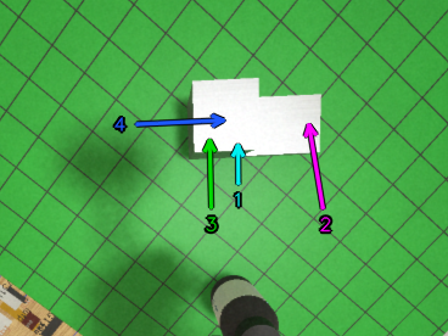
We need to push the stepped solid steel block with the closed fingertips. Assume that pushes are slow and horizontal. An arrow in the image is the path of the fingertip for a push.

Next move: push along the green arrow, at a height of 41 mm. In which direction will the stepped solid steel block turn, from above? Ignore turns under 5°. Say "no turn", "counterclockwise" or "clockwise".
clockwise

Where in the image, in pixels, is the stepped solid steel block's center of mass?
(236, 125)
